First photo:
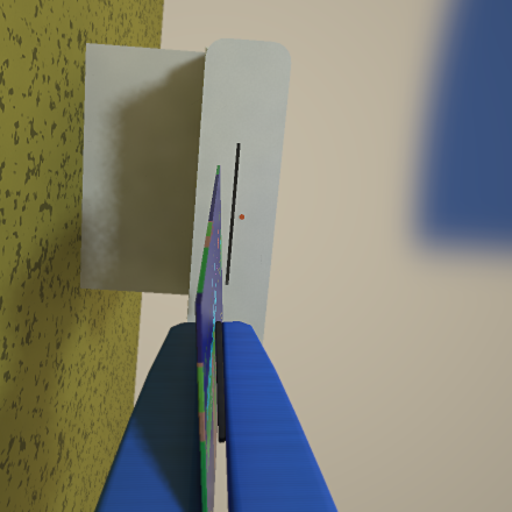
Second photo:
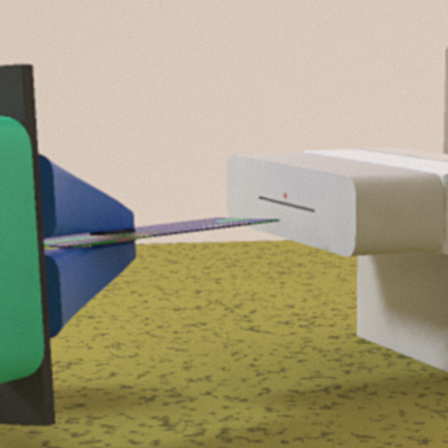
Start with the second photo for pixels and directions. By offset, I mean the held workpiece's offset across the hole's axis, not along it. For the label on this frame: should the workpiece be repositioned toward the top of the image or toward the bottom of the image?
Top

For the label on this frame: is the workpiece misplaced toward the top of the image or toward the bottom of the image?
Bottom

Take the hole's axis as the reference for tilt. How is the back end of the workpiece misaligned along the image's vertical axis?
Tilted down

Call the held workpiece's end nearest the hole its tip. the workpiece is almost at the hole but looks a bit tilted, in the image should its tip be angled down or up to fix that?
its tip should be angled down.

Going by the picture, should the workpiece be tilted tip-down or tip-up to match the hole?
tip-down

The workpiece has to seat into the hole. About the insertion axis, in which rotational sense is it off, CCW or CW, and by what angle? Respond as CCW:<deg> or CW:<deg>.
CCW:5

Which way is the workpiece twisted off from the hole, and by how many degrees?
Counterclockwise, 5°

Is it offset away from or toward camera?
Toward

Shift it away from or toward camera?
Away

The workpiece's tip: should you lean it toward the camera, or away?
toward

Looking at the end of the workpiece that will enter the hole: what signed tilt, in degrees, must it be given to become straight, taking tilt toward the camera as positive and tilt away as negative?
5°

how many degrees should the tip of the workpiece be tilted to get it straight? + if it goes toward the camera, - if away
+5°
